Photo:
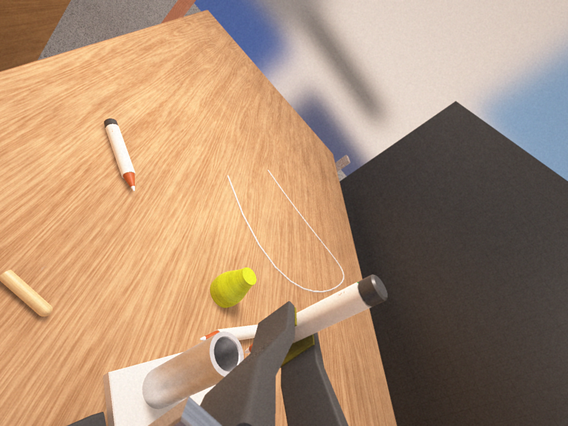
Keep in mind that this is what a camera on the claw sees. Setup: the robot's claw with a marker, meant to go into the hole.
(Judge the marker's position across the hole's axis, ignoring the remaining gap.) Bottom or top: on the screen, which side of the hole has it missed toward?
bottom

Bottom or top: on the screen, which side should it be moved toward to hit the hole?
top

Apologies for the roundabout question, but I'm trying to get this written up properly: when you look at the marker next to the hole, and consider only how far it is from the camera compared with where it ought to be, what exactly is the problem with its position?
It's too close to the camera

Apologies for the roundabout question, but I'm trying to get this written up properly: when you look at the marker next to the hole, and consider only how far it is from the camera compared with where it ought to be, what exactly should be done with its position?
Move it farther from the camera
